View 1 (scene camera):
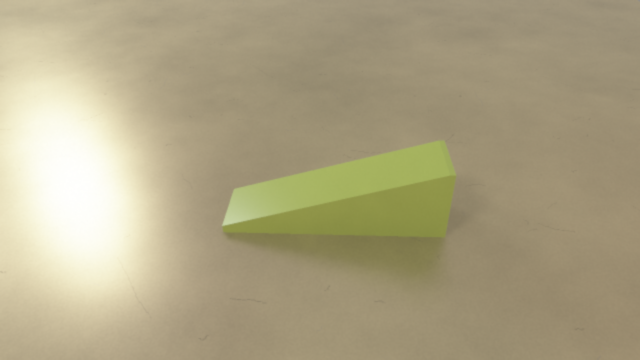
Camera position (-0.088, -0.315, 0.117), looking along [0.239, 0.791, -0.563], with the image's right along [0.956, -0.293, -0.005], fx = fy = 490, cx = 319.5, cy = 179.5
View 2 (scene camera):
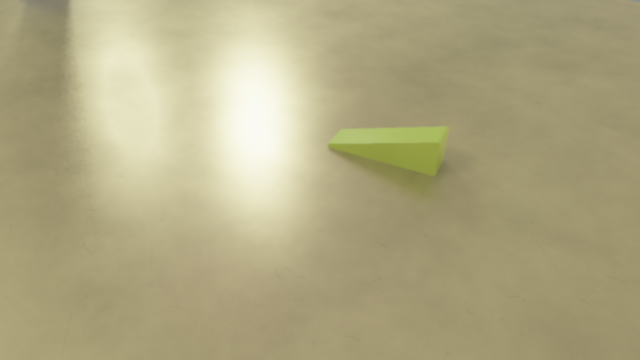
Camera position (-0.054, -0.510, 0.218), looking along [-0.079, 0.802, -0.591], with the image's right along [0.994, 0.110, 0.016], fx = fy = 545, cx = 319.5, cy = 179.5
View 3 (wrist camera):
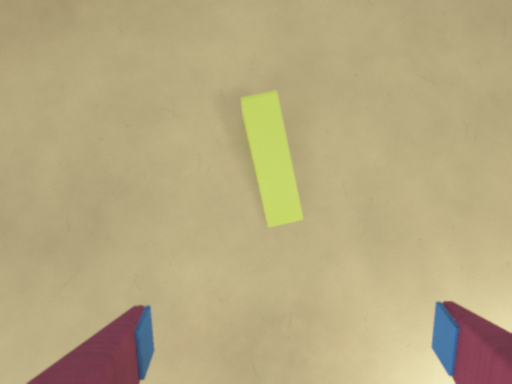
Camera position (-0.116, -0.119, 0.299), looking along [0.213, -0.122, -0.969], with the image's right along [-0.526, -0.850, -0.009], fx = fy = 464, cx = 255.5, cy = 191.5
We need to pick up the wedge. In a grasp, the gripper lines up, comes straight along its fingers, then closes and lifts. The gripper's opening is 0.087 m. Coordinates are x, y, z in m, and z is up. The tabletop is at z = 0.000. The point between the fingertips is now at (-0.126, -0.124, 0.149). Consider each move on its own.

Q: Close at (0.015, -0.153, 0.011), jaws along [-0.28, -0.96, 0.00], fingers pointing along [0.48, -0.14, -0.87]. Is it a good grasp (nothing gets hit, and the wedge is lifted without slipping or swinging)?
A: No.

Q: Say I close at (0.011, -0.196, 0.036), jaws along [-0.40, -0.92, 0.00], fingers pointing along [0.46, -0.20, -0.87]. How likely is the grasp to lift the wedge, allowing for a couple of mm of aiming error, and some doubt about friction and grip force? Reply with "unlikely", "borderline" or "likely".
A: unlikely

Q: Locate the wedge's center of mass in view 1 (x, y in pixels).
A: (363, 196)

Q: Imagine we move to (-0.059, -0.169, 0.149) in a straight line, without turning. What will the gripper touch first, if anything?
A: Nothing

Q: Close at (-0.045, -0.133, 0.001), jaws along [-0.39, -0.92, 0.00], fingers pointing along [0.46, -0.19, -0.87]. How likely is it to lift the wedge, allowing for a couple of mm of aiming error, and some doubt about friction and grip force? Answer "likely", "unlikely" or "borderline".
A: unlikely

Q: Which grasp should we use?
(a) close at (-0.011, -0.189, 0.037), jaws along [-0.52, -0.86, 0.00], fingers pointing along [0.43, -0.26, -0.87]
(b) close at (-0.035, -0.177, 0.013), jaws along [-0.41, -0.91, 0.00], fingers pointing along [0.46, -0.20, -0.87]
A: (b)

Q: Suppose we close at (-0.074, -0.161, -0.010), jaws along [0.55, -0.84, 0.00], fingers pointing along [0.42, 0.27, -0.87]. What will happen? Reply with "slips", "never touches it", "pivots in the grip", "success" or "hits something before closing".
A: hits something before closing
